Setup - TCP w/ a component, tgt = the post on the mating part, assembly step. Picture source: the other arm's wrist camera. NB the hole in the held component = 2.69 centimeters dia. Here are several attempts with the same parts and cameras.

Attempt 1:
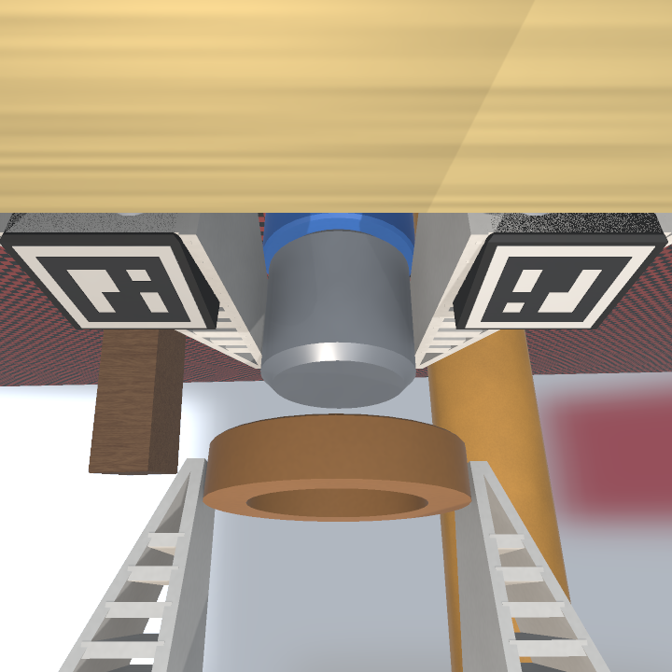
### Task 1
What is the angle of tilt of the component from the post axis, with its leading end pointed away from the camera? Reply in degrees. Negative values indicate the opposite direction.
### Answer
0
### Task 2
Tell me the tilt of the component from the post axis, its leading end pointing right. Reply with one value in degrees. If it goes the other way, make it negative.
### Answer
0
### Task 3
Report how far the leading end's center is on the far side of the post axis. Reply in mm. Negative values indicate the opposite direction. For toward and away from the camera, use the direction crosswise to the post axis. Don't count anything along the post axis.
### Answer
-0.1
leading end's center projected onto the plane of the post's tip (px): (338, 387)
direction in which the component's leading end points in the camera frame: [0.00, -0.89, 0.46]

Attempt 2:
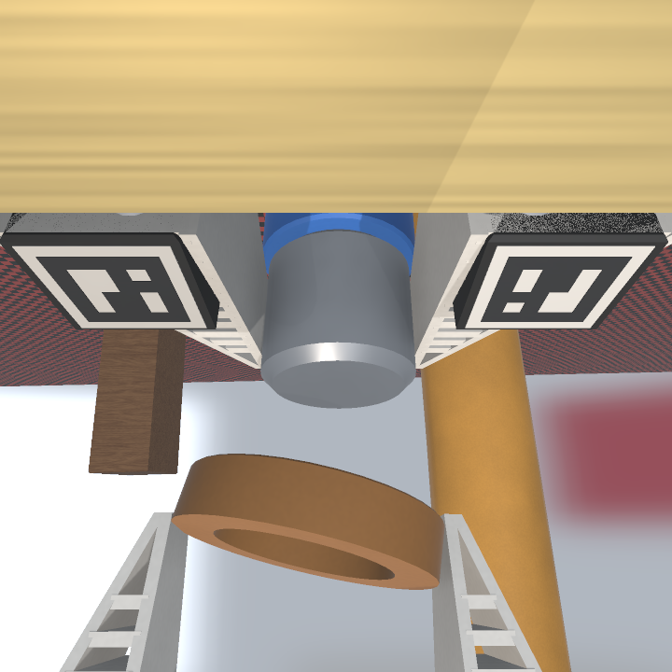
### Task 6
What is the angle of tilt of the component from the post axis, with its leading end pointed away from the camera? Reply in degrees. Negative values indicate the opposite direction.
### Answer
5
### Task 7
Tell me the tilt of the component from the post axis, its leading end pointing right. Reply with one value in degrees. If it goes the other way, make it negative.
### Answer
12
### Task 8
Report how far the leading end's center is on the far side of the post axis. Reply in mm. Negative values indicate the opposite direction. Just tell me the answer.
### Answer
2.2
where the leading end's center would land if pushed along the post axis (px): (318, 391)
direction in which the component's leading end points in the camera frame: [0.20, -0.82, 0.53]

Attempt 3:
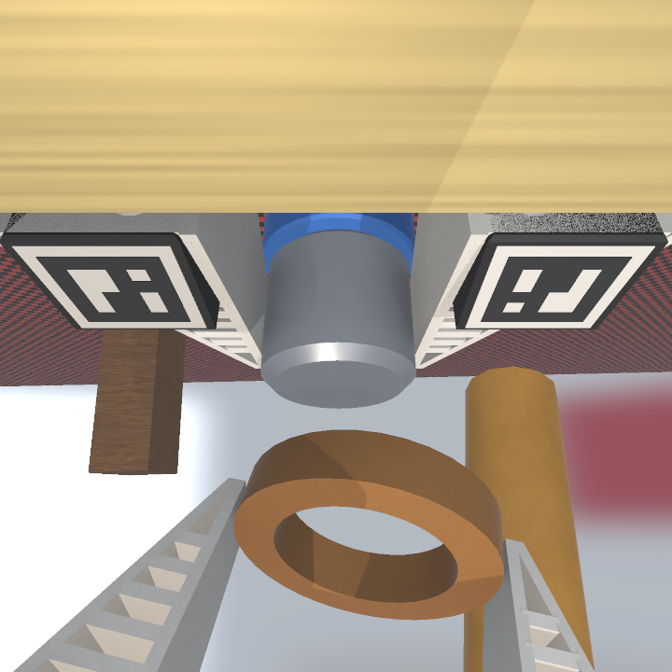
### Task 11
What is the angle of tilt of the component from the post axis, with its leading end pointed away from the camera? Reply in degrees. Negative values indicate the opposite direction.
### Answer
23
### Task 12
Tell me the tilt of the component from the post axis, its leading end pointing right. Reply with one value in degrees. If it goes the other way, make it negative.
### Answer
11
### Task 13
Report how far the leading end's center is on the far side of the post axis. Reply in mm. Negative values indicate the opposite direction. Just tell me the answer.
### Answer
4.3
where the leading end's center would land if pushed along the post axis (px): (368, 396)
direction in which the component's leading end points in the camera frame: [0.19, -0.63, 0.75]

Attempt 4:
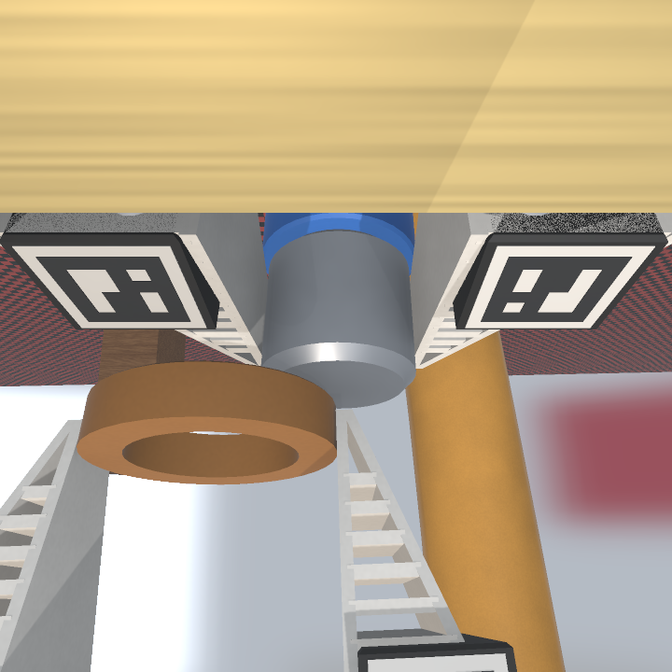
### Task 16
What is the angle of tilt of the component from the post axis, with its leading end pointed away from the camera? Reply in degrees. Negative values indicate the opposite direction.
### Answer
2
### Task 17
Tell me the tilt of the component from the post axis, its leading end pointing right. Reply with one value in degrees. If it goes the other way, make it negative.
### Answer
-2
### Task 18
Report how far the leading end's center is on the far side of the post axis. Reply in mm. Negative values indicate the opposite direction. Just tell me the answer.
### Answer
4.0
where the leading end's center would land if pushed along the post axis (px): (220, 390)
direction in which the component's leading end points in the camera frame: [-0.04, -0.87, 0.48]

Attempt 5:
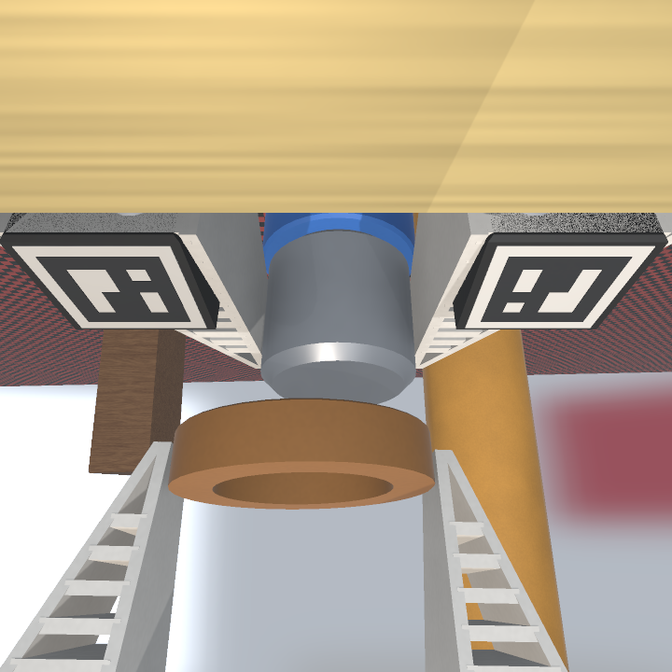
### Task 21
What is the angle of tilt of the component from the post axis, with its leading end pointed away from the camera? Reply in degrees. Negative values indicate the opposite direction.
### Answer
0
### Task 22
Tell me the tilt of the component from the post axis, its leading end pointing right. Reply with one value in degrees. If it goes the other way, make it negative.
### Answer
-1
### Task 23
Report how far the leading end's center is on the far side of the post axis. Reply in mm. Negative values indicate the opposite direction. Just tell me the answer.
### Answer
-0.1
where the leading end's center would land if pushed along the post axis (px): (306, 386)
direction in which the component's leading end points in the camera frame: [-0.02, -0.89, 0.46]
